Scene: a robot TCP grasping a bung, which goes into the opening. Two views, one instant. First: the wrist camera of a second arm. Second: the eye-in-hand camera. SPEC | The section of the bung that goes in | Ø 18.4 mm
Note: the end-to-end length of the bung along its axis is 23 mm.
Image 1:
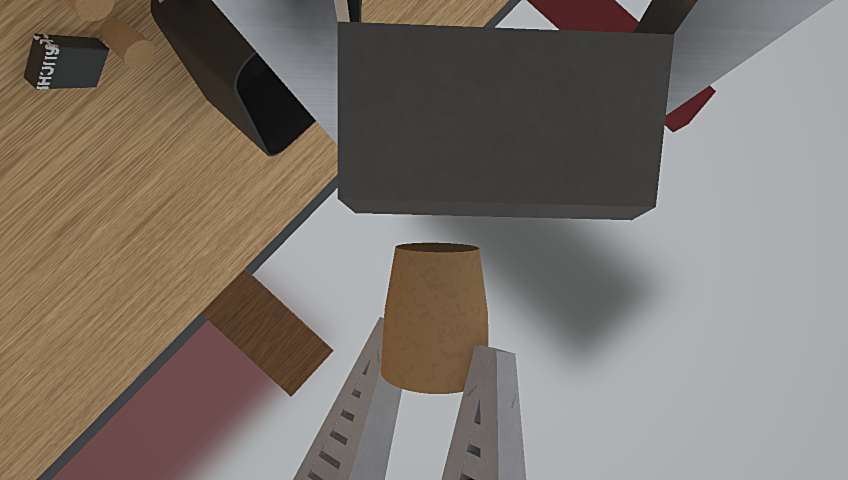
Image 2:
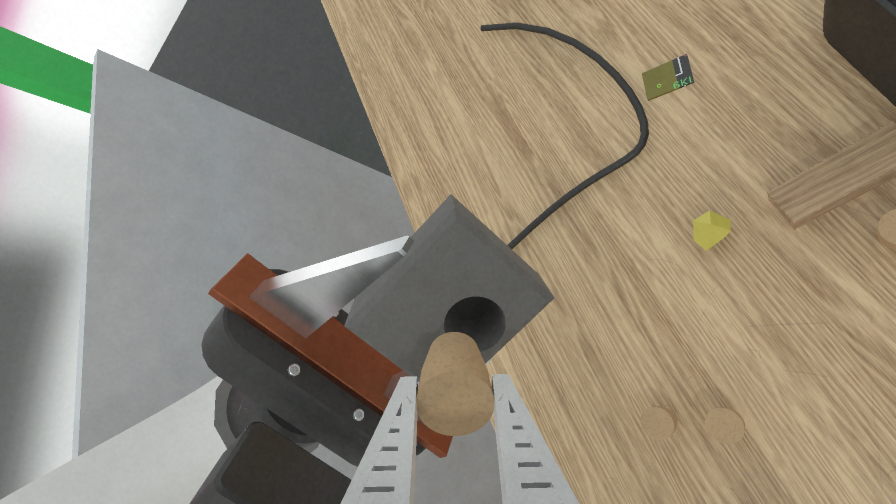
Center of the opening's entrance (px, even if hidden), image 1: x=428, y=201
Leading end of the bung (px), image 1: x=437, y=247
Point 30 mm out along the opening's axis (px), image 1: x=424, y=349
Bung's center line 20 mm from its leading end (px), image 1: x=435, y=357
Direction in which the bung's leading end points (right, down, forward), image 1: [0.02, -0.99, -0.10]
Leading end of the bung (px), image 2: x=454, y=353
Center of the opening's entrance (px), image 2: x=474, y=325
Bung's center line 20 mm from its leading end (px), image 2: x=455, y=397
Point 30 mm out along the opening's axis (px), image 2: x=488, y=382
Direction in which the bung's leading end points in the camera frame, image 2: [0.00, -0.34, 0.94]
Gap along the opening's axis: 7.4 mm
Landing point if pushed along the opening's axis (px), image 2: x=452, y=341
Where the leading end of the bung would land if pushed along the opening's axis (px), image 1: x=438, y=205
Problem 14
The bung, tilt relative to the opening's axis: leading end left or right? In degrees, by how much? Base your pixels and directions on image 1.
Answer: Left, 1°
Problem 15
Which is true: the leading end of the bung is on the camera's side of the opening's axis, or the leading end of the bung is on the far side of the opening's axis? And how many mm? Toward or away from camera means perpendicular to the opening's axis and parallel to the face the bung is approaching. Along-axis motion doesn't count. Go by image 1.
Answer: Camera's side, 8.6 mm
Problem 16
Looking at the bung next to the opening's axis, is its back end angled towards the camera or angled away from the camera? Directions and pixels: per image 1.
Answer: Towards
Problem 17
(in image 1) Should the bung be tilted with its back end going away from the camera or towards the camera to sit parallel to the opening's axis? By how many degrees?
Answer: Away, 3°
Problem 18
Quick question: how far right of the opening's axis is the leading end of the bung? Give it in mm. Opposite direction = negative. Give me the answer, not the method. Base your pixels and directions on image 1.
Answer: 1.8
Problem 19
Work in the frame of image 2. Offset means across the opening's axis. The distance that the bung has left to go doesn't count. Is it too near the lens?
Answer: No
